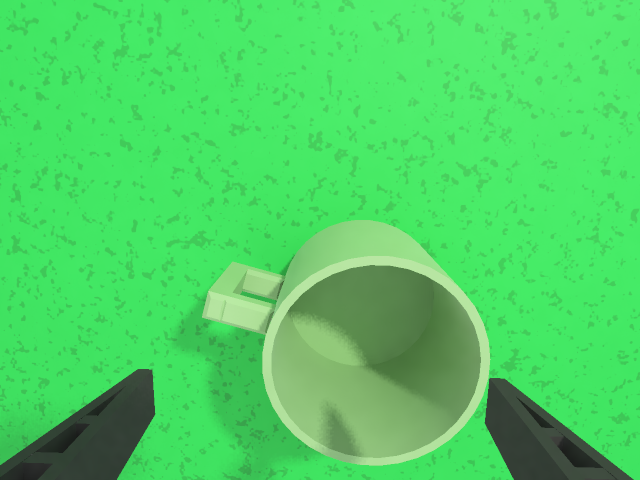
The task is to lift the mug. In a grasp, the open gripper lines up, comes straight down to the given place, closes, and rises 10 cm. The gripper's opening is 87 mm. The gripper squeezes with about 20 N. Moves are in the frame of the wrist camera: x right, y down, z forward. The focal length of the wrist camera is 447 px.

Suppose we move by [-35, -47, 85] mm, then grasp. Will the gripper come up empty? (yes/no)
yes

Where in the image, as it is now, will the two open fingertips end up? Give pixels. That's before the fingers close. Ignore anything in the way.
[145, 223] and [338, 227]

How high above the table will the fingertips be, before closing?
41 mm
